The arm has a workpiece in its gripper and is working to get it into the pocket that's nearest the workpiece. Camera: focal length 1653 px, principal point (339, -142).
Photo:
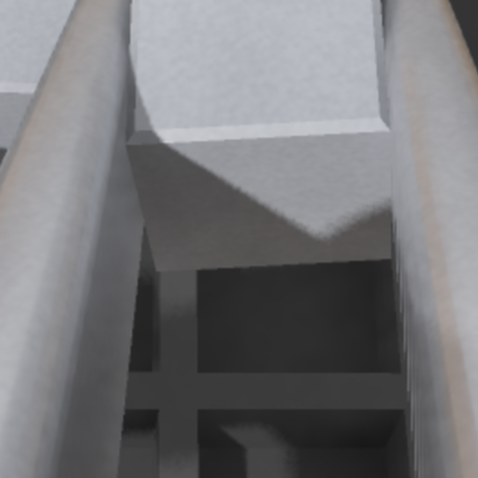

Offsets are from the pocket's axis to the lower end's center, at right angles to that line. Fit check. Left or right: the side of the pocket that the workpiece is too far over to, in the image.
Left
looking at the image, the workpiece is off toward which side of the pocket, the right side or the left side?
the left side
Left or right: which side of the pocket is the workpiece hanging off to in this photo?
left
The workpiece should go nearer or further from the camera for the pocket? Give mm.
Further, 5.3 mm.
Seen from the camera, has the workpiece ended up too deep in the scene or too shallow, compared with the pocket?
Too shallow
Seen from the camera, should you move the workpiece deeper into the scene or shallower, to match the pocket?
Deeper
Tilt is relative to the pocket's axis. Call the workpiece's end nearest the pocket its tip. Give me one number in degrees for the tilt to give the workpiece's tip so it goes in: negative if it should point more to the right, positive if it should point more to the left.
+11°
